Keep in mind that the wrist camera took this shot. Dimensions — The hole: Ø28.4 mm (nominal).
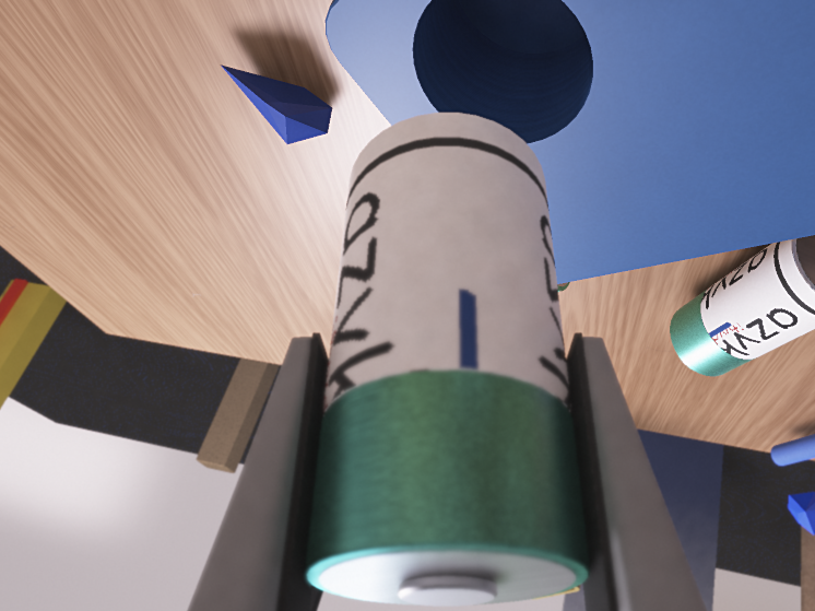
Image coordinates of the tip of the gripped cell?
(447, 197)
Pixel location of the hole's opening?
(500, 70)
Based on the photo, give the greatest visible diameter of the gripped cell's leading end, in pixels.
196 px
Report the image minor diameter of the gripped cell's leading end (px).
153 px
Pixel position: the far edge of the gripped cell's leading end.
(430, 262)
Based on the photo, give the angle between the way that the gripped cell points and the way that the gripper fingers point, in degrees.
0 degrees
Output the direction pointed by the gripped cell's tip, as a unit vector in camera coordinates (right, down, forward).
[-0.01, -0.87, 0.49]
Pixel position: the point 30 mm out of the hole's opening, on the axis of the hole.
(454, 219)
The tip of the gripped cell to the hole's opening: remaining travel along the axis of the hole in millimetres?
28.4 mm
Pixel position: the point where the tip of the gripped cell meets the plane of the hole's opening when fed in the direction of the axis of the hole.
(493, 57)
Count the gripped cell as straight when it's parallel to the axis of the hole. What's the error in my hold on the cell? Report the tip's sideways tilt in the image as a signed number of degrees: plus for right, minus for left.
-13°
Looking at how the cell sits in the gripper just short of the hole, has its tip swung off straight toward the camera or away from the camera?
Its tip has swung 8° away from the camera.
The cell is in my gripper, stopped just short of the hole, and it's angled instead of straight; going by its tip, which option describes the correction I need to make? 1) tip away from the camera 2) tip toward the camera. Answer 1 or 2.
2
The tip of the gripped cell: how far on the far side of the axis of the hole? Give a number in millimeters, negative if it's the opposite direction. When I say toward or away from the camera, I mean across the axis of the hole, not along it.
-1.7
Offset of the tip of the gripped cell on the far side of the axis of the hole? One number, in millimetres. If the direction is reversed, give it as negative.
-1.7
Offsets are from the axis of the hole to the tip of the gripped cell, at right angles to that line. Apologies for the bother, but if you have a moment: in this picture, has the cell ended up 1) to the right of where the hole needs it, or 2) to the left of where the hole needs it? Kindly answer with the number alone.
2
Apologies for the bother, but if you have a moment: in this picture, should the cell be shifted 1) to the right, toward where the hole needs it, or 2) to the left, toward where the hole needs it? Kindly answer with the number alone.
1
